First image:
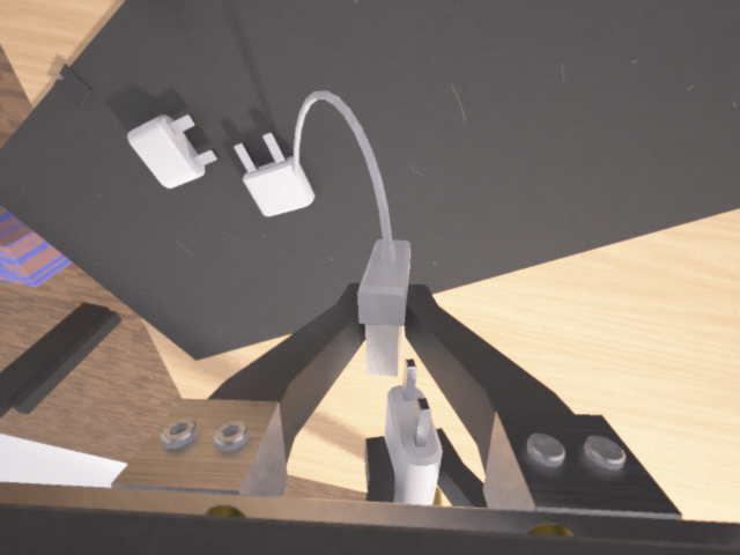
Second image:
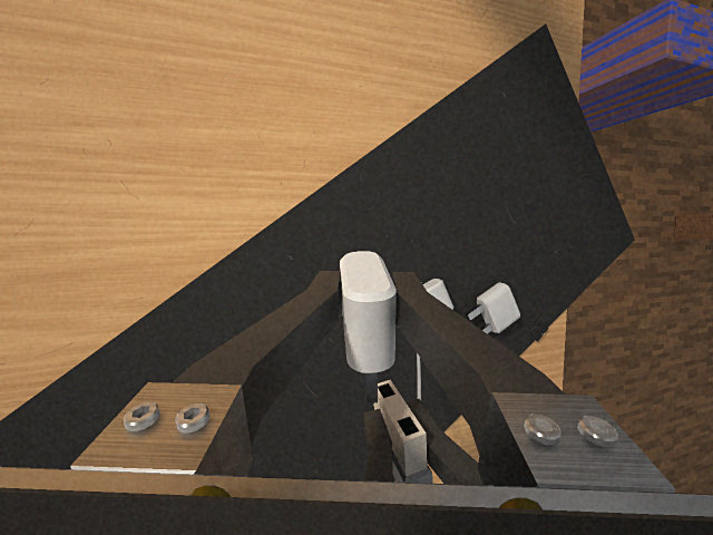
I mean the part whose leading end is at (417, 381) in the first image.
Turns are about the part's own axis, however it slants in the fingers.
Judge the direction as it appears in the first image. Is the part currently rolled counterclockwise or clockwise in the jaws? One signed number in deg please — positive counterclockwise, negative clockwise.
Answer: -7.2

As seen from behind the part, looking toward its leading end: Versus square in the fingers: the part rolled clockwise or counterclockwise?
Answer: Counterclockwise

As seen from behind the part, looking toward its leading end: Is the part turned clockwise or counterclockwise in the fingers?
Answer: Counterclockwise

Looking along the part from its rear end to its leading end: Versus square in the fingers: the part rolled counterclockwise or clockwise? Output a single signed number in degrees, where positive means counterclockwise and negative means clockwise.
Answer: +7.2

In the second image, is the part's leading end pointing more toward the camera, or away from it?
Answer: Away
